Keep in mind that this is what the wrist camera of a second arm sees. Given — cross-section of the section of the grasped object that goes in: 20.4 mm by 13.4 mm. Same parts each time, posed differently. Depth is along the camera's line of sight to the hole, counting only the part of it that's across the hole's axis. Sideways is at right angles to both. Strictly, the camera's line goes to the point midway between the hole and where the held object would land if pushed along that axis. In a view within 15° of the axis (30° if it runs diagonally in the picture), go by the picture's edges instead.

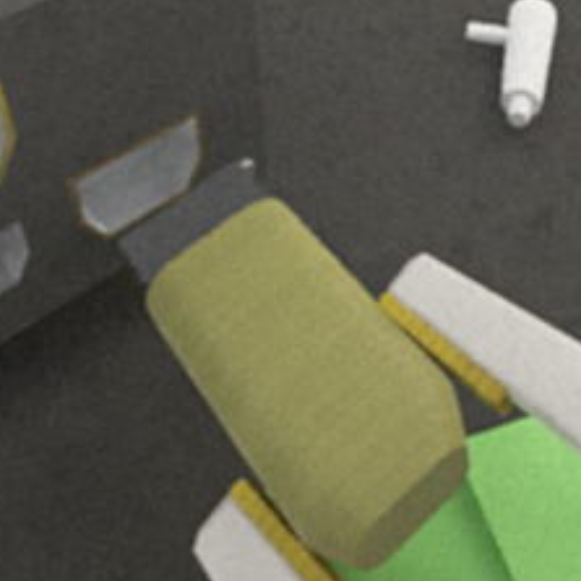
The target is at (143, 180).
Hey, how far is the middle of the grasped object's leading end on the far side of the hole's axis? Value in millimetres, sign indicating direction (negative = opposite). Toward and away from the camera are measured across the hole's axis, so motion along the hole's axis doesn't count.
2
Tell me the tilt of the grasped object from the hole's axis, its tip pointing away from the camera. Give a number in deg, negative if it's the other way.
2
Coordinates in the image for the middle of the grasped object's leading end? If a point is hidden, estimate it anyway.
(189, 224)

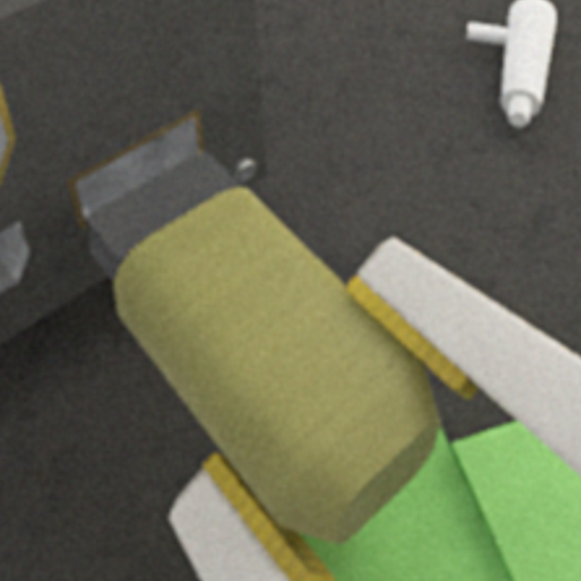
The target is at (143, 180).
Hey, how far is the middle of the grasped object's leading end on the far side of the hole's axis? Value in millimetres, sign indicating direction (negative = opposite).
-2
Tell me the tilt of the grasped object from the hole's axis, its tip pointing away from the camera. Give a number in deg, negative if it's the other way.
-4
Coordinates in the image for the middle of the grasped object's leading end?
(149, 210)

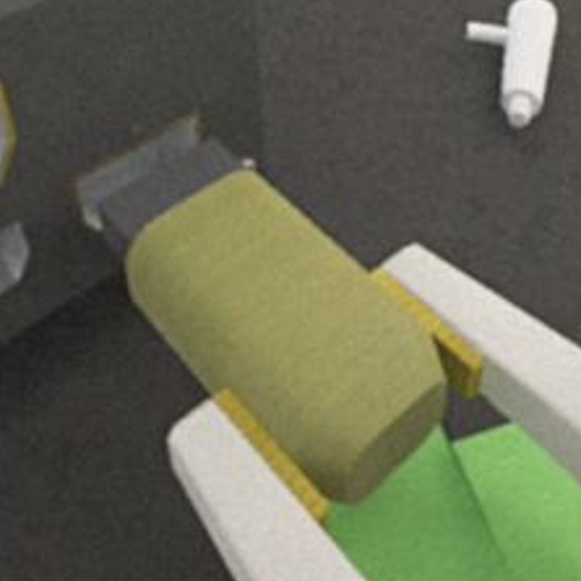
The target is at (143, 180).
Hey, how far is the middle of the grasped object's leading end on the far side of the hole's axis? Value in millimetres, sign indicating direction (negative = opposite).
0
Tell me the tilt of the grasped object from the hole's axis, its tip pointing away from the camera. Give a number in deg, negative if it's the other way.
0
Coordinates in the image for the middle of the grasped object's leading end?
(160, 198)

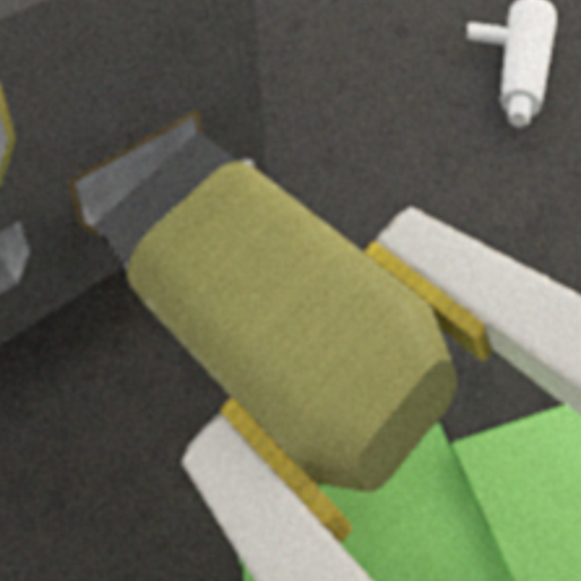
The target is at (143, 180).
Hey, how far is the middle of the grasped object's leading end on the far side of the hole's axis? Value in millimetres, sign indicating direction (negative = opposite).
0
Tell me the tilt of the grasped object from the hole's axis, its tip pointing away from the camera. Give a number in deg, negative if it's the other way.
3
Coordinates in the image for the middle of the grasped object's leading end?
(162, 200)

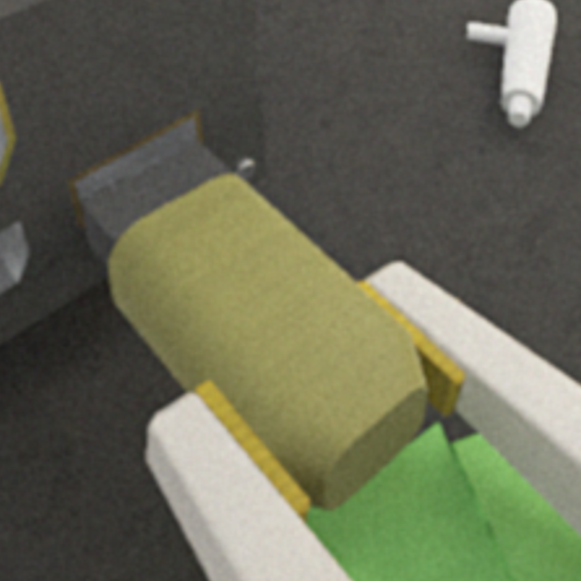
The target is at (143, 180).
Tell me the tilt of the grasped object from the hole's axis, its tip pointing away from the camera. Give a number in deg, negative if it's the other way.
0
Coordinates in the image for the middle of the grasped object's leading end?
(145, 201)

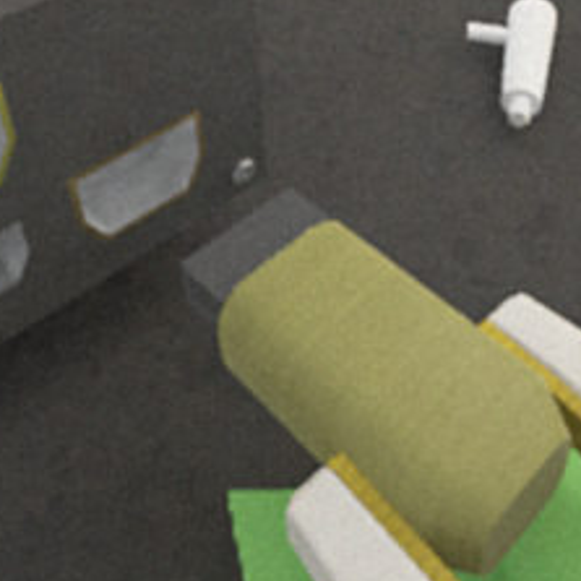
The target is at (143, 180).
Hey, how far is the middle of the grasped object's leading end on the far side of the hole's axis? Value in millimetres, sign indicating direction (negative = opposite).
5
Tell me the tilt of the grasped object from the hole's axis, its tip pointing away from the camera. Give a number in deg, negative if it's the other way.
2
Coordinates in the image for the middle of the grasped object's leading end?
(240, 254)

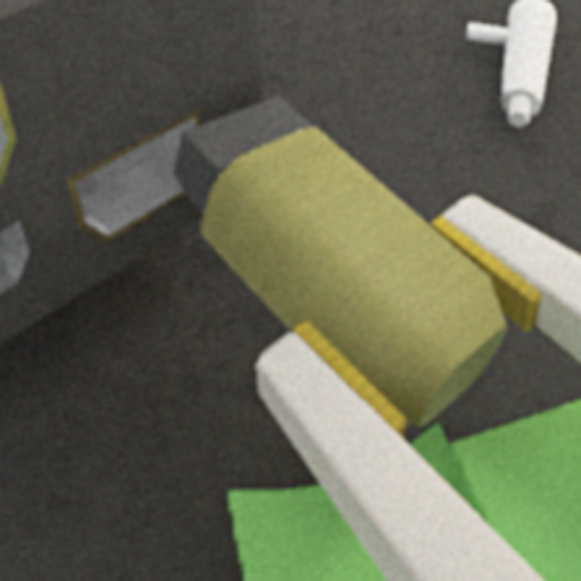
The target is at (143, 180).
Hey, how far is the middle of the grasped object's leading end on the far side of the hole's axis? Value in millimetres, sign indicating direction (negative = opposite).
5
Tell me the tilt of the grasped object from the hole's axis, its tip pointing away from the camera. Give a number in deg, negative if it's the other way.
-8
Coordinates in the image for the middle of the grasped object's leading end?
(223, 144)

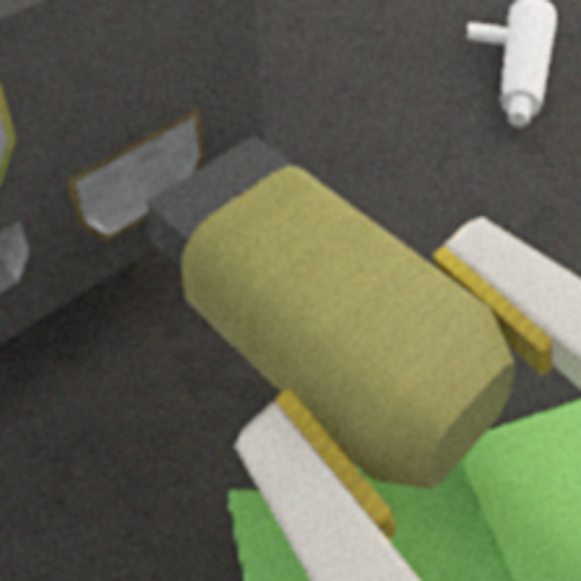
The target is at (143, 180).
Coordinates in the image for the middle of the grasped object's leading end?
(204, 198)
